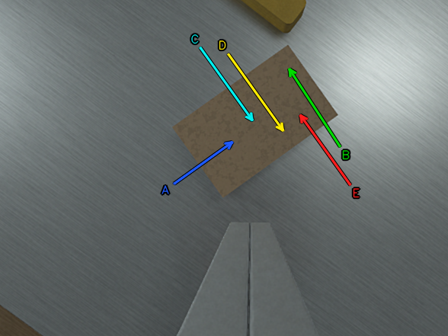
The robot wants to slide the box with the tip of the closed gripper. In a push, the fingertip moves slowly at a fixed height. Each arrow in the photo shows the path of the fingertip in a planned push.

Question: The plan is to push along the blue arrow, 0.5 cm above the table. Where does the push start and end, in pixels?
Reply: From (174, 183) to (231, 142)

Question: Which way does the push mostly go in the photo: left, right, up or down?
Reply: right

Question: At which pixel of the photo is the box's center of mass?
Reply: (255, 123)

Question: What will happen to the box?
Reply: It slides along with almost no turn.
